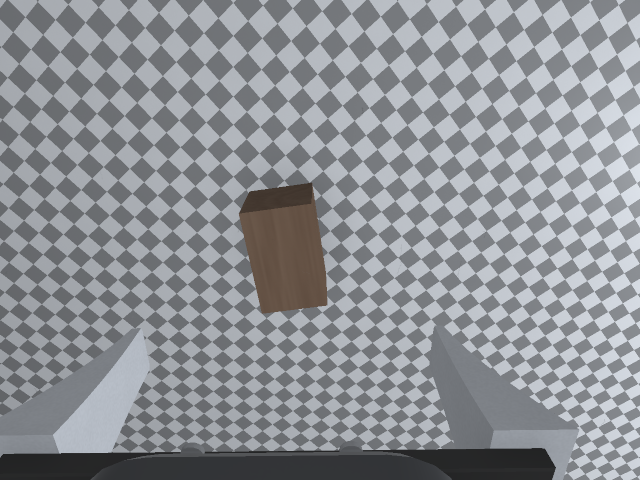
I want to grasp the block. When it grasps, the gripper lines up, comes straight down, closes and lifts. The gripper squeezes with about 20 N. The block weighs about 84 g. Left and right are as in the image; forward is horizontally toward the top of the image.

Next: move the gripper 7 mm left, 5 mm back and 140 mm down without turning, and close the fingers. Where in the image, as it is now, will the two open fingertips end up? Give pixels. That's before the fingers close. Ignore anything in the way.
(214, 219) and (366, 218)

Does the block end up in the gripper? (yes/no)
yes
